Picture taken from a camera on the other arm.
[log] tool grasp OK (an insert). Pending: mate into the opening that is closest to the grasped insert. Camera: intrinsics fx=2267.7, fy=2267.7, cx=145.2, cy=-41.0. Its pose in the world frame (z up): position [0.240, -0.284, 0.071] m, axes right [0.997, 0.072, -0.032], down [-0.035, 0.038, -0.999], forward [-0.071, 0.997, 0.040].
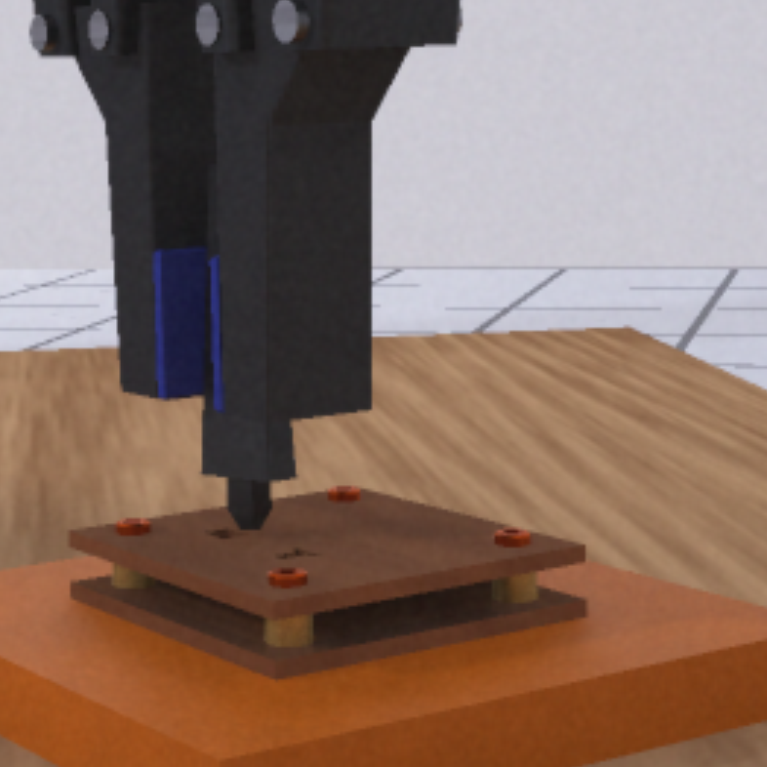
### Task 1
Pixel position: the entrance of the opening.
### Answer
(225, 533)
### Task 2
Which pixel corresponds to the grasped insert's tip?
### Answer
(250, 529)
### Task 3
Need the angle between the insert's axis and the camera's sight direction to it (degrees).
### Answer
81 deg
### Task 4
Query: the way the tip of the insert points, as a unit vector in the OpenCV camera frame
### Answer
[0.03, 0.99, -0.10]
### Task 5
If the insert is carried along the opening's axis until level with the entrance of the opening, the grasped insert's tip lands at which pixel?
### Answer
(250, 536)
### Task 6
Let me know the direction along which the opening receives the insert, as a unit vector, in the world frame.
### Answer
[0.00, 0.00, -1.00]
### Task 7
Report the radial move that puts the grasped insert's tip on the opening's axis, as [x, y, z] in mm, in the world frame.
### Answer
[-2.9, 1.8, 0.0]
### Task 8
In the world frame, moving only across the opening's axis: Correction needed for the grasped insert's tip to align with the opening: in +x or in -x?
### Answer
-x
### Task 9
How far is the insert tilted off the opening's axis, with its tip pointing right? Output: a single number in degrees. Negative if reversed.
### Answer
0
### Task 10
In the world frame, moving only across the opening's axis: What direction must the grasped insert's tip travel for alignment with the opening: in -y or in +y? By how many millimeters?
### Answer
+y, 1.8 mm
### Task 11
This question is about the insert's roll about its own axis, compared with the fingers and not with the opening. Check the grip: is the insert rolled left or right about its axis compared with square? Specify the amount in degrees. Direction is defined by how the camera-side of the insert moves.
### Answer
Unclear from this view: somewhere between 17 deg left and 21 deg right. I'd look again from closer, or from another side.
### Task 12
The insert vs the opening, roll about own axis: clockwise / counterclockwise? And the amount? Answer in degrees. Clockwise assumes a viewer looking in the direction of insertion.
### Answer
Hard to tell from this view: probably between 3 deg clockwise and 35 deg counterclockwise. I'd look again from closer, or from another side.
